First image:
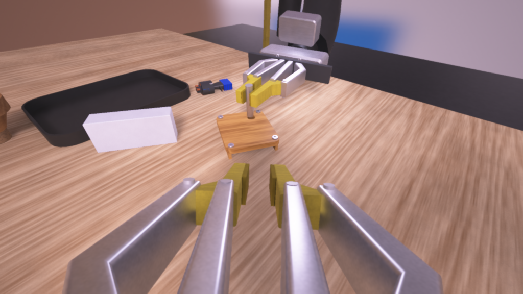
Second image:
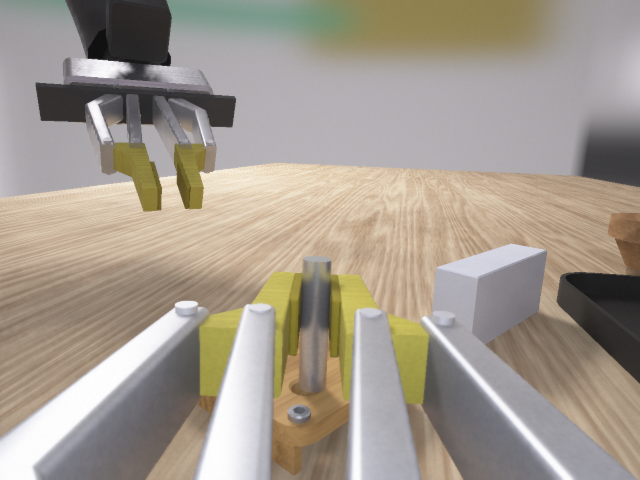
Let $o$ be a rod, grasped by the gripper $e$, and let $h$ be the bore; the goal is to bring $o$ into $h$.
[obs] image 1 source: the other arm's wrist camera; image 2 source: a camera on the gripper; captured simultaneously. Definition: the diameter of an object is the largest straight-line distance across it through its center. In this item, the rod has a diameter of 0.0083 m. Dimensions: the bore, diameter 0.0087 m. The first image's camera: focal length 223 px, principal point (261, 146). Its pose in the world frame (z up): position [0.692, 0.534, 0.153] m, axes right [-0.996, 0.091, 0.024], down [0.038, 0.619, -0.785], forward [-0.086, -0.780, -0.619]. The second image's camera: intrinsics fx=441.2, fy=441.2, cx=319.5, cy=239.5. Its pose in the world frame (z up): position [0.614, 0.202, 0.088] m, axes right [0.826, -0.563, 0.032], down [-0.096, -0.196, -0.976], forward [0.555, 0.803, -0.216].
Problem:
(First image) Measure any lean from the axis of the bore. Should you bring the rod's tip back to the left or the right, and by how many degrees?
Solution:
The left, 2°
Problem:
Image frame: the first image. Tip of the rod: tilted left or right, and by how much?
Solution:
Right by 2°
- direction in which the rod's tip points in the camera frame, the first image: [0.00, 0.76, 0.65]
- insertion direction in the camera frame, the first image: [-0.02, 0.78, 0.62]
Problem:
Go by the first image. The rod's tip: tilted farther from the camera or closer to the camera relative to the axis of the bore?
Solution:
farther
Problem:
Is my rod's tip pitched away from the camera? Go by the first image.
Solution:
Yes.
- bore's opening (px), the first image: (251, 117)
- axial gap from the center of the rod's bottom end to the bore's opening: 1.2 mm
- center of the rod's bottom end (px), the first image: (250, 115)
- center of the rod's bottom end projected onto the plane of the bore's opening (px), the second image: (312, 389)
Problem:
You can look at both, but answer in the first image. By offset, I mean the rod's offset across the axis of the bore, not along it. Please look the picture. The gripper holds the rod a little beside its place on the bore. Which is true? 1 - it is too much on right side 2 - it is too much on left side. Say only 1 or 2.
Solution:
2
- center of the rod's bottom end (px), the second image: (312, 385)
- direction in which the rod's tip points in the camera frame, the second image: [-0.04, 0.98, 0.17]
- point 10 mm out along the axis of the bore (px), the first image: (251, 109)
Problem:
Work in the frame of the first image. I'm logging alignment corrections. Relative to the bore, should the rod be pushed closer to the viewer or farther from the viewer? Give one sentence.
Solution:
It should be pushed closer to the viewer.
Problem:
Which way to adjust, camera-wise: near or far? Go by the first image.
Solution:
Near.
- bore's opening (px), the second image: (305, 386)
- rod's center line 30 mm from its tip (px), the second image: (316, 288)
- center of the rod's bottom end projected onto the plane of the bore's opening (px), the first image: (250, 116)
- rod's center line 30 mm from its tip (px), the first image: (249, 92)
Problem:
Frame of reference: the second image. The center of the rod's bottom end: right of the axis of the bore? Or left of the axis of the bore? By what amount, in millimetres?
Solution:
right, 2.0 mm
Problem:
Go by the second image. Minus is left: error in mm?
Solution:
2.0 mm
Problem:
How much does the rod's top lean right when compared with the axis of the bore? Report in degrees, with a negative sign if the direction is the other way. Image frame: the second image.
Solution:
0
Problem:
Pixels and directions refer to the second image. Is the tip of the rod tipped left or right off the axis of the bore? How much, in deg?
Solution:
0 deg
